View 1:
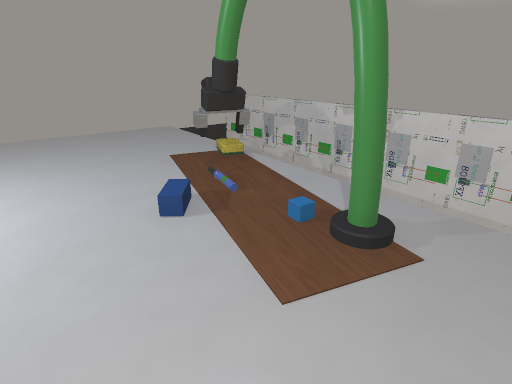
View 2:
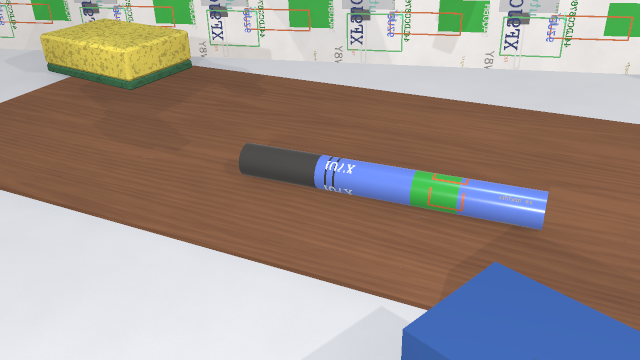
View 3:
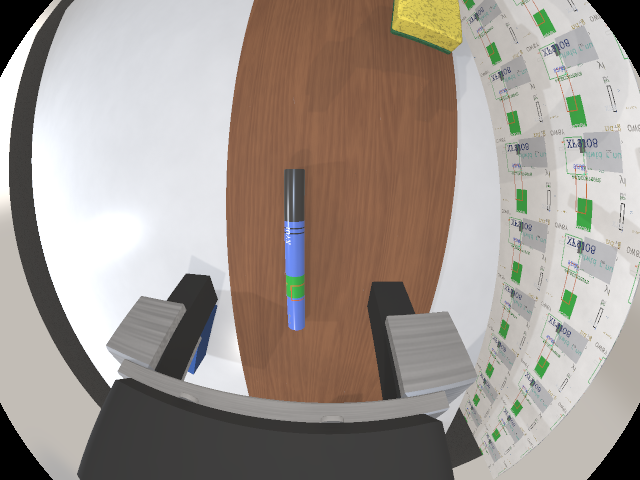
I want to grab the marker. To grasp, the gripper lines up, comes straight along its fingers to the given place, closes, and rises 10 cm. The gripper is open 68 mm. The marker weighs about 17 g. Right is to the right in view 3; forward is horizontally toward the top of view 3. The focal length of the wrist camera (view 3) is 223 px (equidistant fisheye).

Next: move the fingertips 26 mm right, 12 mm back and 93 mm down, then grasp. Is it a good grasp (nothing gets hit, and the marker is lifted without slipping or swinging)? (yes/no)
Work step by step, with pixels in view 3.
Open fingertips: (296, 251) and (378, 252)
Their height above the table: 6 mm
Way in: a finger hits the marker at (293, 265).
Answer: no

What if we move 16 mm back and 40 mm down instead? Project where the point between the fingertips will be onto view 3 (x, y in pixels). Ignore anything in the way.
(299, 284)

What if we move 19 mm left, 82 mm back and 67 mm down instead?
(283, 338)

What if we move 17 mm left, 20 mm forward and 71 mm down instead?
(279, 218)

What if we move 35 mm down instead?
(297, 262)

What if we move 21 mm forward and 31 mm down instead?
(295, 228)

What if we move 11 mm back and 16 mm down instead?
(294, 296)

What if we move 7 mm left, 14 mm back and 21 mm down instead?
(282, 296)

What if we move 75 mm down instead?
(303, 243)
